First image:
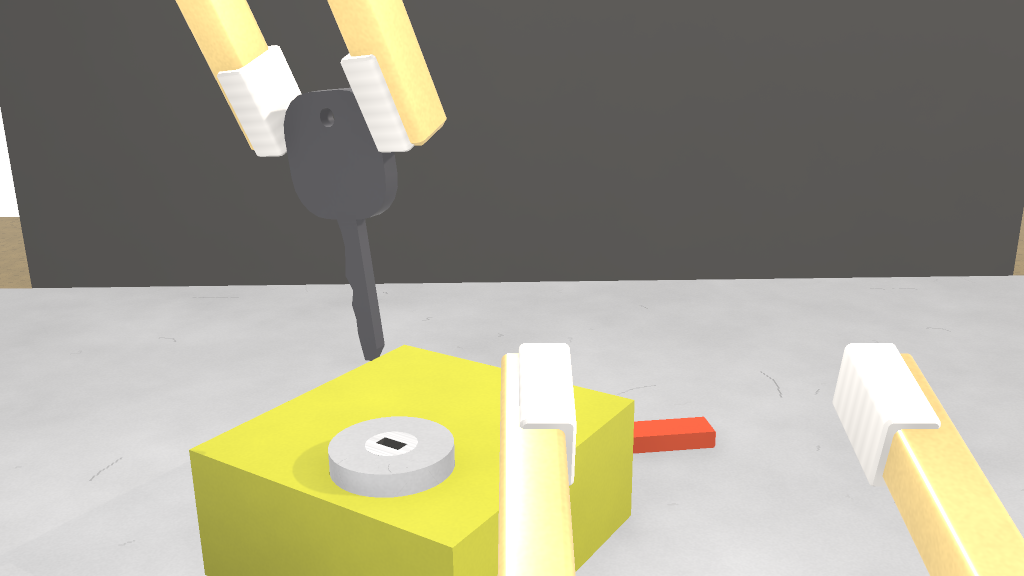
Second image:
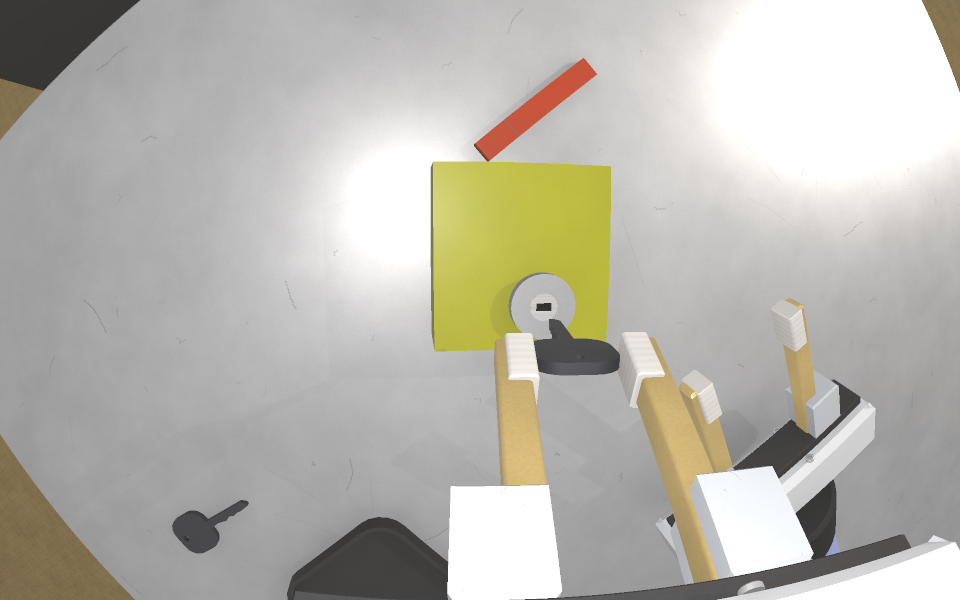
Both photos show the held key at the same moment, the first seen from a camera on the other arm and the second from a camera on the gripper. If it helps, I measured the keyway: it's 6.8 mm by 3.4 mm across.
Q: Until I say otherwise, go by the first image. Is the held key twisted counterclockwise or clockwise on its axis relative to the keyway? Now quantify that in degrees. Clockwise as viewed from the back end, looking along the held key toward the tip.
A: 0.1° counterclockwise
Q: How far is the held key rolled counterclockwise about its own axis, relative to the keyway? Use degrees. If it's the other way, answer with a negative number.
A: 0.1
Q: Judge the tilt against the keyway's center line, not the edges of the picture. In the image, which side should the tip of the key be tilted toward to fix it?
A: Left
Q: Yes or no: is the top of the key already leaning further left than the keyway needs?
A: yes
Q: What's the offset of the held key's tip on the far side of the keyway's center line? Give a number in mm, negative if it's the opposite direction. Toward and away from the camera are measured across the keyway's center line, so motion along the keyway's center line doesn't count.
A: 0
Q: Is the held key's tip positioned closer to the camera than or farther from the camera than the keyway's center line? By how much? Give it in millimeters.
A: 0 mm
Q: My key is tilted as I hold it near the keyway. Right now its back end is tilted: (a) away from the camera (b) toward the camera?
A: a
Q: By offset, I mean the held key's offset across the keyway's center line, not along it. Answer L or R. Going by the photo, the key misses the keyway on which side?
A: L
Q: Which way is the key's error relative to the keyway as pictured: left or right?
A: Left
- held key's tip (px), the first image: (372, 358)
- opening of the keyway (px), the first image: (391, 443)
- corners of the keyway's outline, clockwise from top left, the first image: (375, 443), (384, 437), (407, 444), (398, 450)
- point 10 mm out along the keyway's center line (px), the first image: (389, 403)
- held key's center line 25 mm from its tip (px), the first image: (354, 249)
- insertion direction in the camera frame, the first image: [0.01, 0.95, 0.30]
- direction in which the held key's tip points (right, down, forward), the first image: [0.11, 0.96, 0.26]
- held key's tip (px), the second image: (551, 322)
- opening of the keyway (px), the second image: (543, 307)
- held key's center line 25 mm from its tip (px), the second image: (561, 338)
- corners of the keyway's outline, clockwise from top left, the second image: (536, 303), (551, 303), (551, 310), (536, 311)
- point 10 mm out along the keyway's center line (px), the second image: (549, 311)
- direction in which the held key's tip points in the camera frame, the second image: [0.00, -0.19, 0.98]
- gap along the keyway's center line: 21 mm
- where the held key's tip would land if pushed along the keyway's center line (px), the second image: (538, 312)
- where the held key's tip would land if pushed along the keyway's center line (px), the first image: (377, 444)
